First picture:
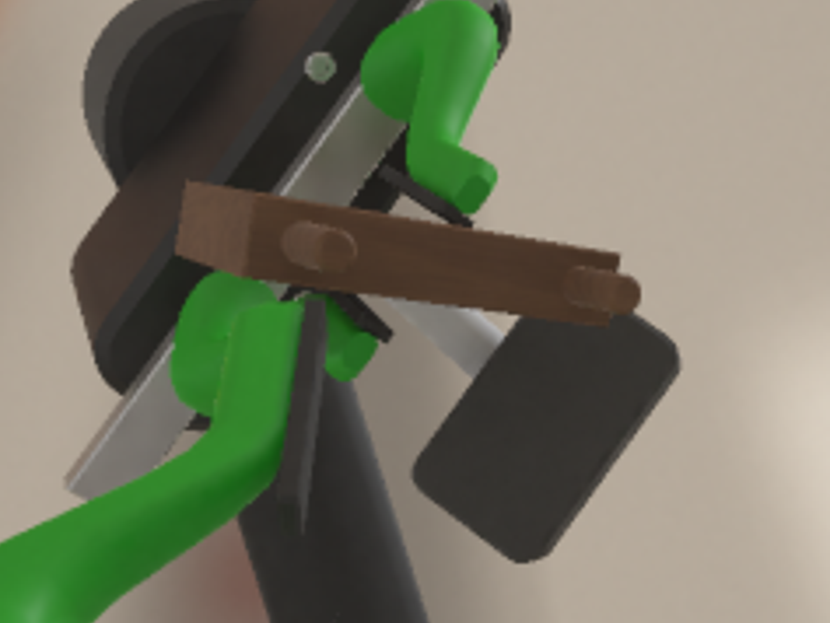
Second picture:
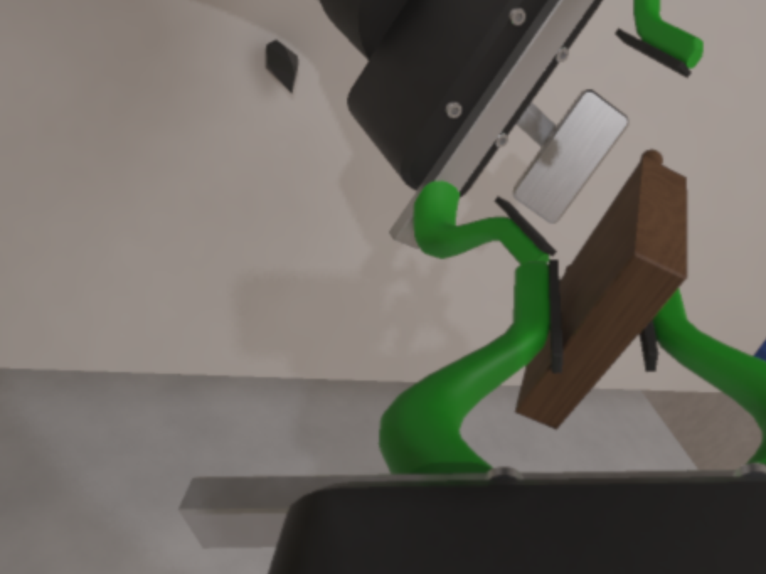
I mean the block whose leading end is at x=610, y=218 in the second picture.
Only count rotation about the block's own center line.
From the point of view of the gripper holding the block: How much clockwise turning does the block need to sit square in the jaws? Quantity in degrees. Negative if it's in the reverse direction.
-24.7

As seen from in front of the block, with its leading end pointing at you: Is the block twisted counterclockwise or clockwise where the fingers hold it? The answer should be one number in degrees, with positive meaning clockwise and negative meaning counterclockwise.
-24.7

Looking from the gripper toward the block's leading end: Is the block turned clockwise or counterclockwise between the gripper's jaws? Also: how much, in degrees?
Clockwise, 24.7 degrees

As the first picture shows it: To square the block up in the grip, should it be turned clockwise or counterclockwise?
Clockwise
